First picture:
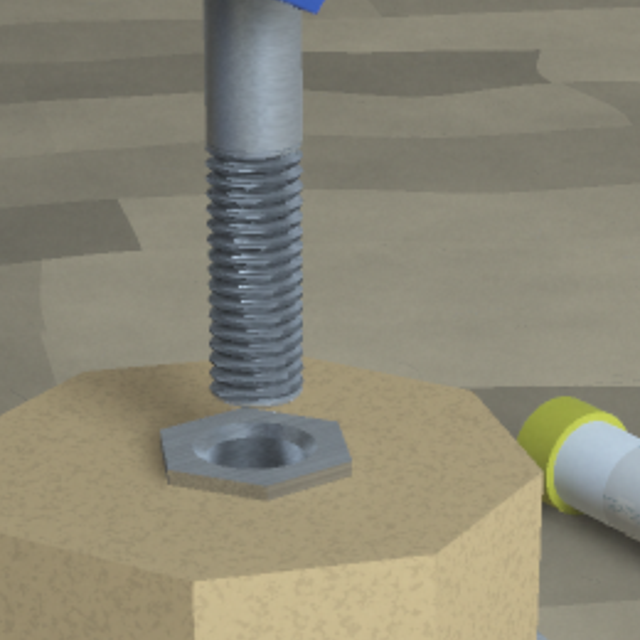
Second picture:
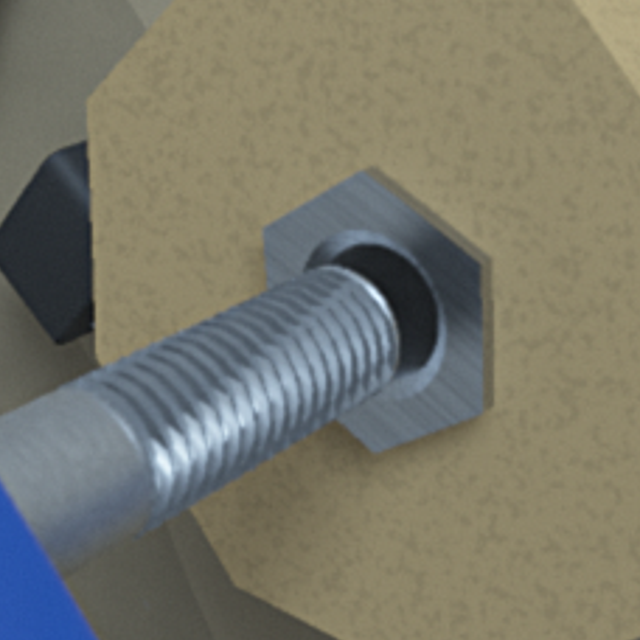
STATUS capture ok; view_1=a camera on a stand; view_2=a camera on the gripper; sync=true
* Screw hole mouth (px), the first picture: (254, 445)
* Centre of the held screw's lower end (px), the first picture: (256, 391)
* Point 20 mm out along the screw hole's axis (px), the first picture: (253, 334)
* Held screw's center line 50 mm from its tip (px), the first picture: (253, 98)
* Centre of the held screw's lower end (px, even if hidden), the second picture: (343, 332)
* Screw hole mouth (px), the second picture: (370, 316)
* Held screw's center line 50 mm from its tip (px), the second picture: (36, 495)
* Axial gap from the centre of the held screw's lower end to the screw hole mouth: 0.011 m
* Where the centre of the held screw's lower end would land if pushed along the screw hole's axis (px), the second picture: (394, 305)
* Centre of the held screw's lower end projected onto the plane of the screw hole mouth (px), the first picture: (257, 454)
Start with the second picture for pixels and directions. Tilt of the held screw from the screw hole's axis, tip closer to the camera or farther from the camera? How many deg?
0°
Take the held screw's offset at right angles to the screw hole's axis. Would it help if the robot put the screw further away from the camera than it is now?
Yes
